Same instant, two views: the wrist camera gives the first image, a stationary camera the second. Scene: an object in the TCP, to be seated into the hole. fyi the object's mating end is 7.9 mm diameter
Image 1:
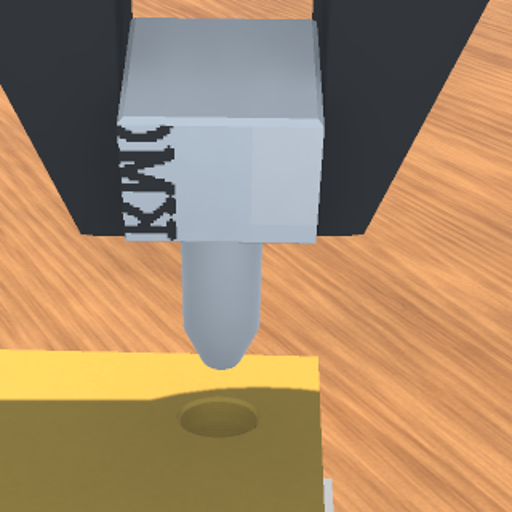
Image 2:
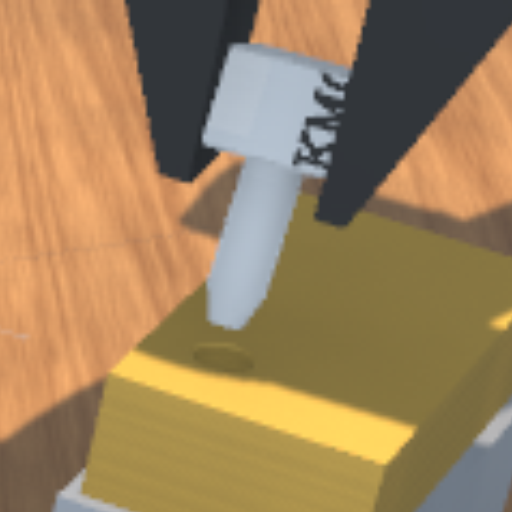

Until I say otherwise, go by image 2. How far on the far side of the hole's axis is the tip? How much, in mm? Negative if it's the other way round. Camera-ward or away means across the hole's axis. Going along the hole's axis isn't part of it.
-3

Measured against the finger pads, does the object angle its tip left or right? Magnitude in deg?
0°

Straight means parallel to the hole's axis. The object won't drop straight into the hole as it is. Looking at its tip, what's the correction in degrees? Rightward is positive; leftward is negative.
+4°

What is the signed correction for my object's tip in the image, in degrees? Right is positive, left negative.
4°

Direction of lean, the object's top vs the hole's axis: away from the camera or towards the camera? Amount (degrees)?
18° away

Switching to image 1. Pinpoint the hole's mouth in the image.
(218, 416)

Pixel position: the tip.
(221, 355)

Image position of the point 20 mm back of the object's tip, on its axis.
(221, 202)

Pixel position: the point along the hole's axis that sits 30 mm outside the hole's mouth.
(218, 137)

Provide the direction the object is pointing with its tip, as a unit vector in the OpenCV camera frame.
[0.00, 0.69, 0.72]

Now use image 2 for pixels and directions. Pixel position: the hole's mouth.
(223, 357)

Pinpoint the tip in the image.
(225, 324)

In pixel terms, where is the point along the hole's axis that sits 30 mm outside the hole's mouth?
(277, 143)

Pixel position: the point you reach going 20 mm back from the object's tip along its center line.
(272, 172)

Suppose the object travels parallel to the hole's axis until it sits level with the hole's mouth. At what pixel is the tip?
(215, 364)

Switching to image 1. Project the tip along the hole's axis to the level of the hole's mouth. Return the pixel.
(221, 403)
